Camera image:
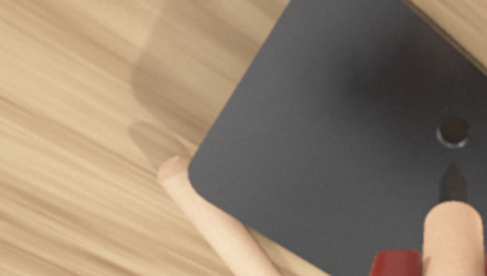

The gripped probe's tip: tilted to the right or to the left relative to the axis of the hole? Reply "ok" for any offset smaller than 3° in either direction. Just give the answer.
ok

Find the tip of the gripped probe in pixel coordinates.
(452, 164)

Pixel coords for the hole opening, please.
(453, 132)

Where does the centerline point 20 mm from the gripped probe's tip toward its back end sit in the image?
(453, 218)

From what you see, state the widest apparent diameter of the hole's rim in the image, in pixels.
28

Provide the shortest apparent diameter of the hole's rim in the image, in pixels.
27

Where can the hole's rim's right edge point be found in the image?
(467, 132)

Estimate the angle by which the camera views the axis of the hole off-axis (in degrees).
24

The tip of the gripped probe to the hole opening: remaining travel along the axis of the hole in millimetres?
16.5 mm

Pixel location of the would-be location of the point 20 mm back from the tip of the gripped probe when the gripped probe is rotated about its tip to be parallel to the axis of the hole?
(453, 218)

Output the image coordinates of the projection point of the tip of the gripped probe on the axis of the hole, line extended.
(454, 167)

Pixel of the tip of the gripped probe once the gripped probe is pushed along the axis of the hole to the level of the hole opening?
(452, 129)

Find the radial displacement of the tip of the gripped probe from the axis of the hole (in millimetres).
0.7
